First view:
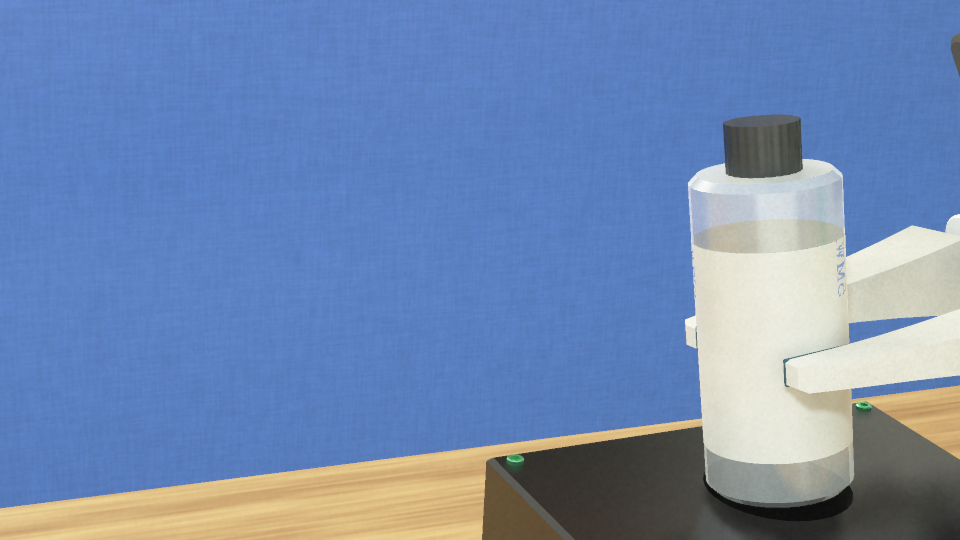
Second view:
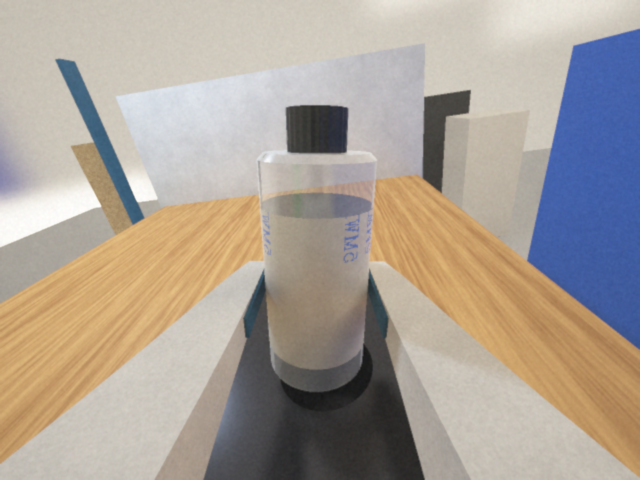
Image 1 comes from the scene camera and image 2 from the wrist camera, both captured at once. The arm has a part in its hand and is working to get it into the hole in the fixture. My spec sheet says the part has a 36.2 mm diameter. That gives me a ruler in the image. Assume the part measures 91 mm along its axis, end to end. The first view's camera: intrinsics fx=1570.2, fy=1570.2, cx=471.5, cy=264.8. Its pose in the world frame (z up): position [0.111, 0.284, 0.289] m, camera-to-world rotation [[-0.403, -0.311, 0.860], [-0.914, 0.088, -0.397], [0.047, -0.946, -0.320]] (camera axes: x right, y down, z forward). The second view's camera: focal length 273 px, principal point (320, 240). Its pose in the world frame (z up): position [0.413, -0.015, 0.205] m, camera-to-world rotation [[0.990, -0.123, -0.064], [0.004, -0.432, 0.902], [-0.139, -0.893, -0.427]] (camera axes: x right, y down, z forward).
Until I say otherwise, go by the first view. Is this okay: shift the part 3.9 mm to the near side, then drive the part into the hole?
No. That move goes the wrong way. Tilt the part's upper end 9 degrees right and 4 degrees to the near side, pivoting on its bottom. Move the part 3.9 mm to the far side. Then push it straight in.
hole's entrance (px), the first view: (777, 485)
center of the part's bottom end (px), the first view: (779, 482)
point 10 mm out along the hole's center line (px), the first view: (782, 449)
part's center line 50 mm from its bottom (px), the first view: (769, 288)
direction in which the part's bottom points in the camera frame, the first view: [0.09, 0.97, 0.23]
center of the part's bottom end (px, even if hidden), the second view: (316, 356)
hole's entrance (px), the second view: (325, 364)
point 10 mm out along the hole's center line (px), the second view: (322, 346)
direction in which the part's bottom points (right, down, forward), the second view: [-0.01, 0.94, 0.35]
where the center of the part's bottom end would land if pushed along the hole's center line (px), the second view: (317, 361)
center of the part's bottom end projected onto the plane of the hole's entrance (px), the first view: (778, 492)
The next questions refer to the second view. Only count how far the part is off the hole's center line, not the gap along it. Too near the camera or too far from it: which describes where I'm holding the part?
Too far from it.
